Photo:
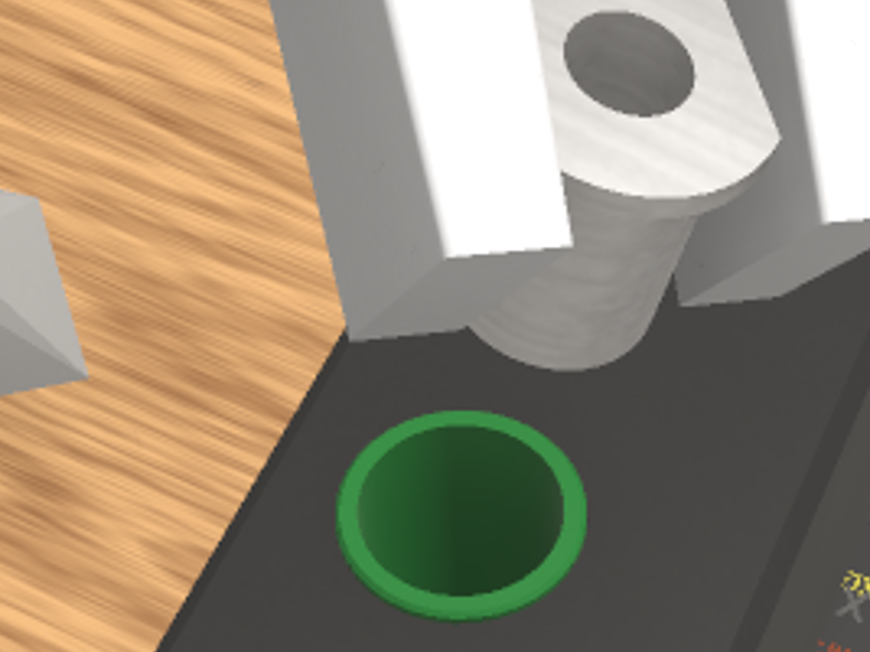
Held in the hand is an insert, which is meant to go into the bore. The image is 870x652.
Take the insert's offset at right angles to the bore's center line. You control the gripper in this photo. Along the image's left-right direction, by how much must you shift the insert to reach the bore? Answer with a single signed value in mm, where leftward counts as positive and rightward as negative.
+6.8 mm
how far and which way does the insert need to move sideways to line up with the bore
6.8 mm left
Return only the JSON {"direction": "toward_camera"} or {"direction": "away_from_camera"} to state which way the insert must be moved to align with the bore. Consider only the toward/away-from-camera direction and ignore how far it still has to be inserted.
{"direction": "toward_camera"}
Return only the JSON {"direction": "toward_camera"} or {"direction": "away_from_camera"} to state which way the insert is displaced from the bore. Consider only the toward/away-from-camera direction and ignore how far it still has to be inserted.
{"direction": "away_from_camera"}
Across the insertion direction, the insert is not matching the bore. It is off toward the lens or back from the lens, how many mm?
Back from the lens, 2.3 mm.
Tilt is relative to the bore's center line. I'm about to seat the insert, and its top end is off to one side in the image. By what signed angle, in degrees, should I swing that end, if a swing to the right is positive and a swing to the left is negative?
-13°
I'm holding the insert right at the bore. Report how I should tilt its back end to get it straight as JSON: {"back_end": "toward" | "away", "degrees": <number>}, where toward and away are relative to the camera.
{"back_end": "away", "degrees": 2}
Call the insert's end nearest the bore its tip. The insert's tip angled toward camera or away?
away
